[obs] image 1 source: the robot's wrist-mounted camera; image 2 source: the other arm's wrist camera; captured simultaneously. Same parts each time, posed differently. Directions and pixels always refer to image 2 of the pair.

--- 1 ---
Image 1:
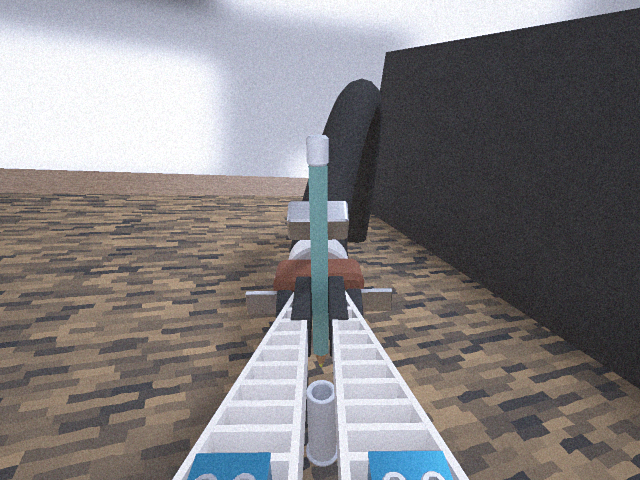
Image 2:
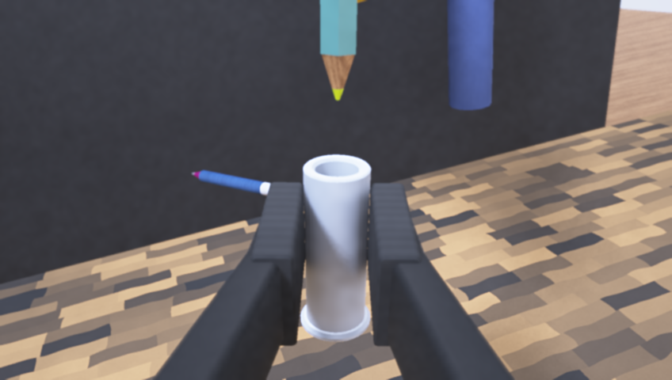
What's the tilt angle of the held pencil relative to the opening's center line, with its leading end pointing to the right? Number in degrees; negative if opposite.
0
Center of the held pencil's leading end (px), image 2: (337, 99)
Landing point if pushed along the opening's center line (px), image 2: (337, 166)

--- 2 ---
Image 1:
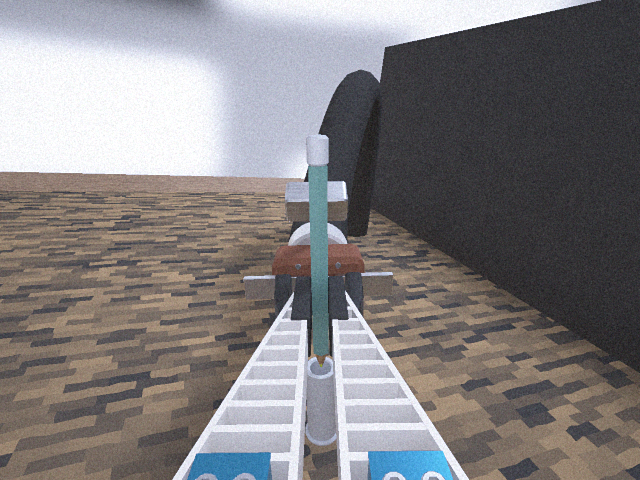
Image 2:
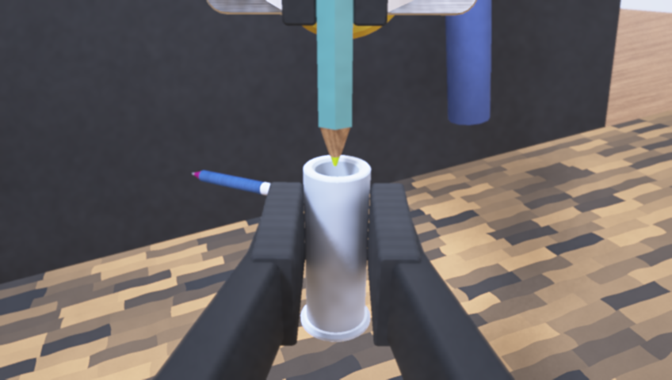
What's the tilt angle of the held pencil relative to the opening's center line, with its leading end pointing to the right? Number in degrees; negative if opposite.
1
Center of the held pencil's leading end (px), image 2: (335, 165)
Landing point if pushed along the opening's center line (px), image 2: (335, 166)

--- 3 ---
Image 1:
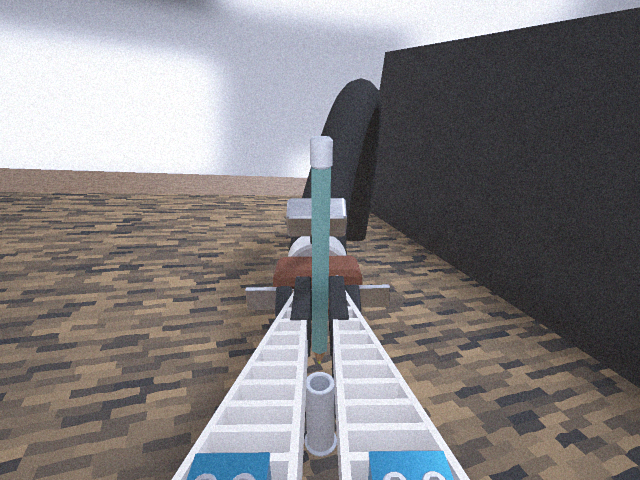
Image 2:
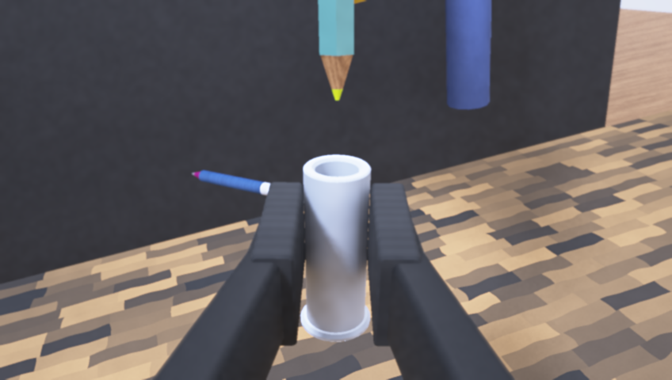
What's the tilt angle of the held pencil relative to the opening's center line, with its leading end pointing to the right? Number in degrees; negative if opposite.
1
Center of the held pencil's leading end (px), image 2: (337, 99)
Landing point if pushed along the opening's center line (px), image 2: (336, 162)

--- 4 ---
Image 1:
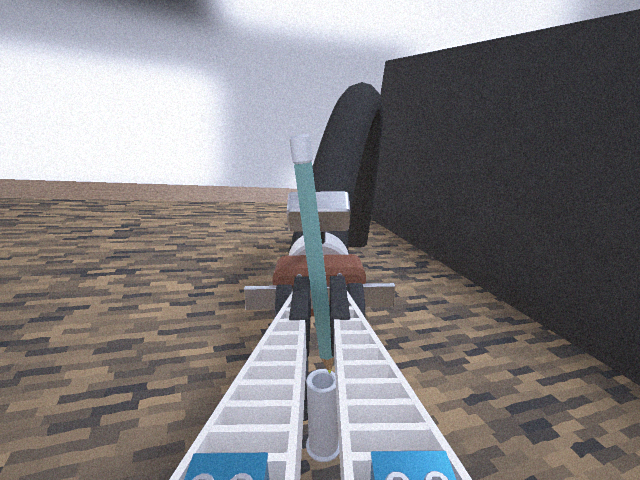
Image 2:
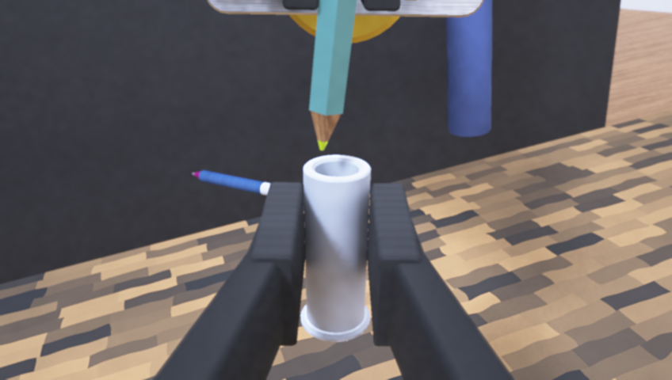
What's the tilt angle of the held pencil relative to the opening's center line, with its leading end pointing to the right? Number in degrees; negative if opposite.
-6
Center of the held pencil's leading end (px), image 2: (321, 149)
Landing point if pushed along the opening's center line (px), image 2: (321, 166)

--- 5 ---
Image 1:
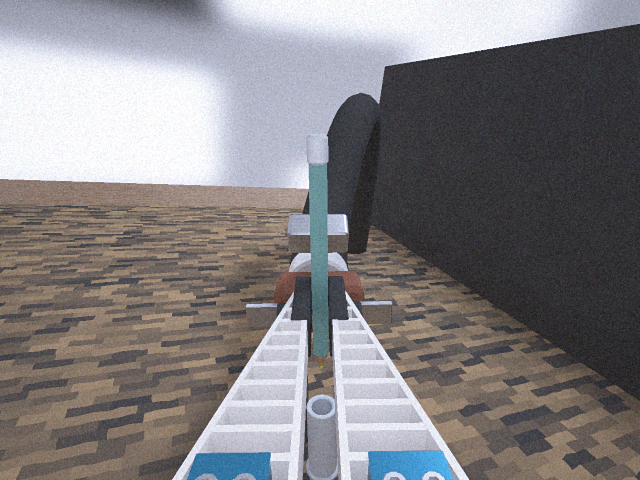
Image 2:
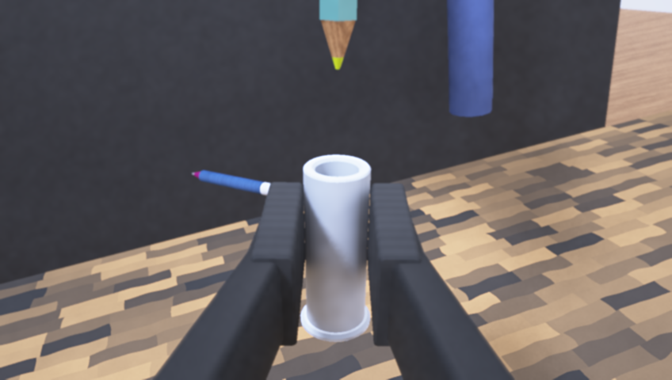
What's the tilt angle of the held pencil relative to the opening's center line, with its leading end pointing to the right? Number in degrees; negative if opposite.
0
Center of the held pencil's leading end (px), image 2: (337, 68)
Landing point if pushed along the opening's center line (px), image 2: (336, 168)
